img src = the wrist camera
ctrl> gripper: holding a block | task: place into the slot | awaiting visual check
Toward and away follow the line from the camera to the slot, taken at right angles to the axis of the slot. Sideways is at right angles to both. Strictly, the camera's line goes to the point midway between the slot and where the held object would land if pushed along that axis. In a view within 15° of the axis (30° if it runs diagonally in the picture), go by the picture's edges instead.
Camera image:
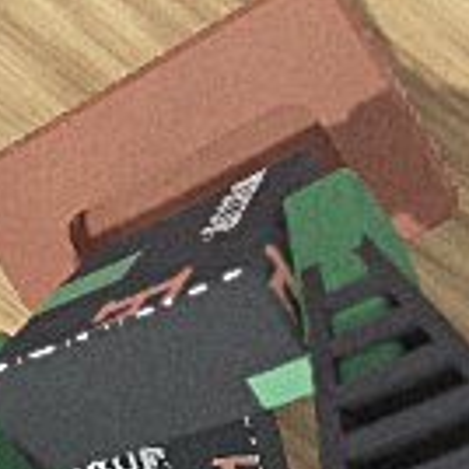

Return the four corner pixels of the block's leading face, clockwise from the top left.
[88, 258], [307, 151], [357, 238], [137, 333]

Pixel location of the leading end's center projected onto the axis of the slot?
[197, 241]

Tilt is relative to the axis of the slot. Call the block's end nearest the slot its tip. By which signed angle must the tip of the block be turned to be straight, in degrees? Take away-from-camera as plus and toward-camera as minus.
+3°

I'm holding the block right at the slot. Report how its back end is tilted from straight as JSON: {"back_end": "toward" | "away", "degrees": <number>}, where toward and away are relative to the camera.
{"back_end": "away", "degrees": 3}

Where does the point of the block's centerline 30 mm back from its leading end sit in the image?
[157, 350]

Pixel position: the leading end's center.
[216, 251]

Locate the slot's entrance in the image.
[209, 221]

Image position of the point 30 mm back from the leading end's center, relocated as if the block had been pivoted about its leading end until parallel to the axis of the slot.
[169, 345]

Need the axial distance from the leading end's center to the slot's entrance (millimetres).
8.6 mm

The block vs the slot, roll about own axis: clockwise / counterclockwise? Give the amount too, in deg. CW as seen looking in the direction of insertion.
0°

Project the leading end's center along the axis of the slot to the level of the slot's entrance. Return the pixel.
[227, 230]

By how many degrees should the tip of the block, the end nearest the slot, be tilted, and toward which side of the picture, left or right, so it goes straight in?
2° to the left

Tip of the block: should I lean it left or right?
Left.
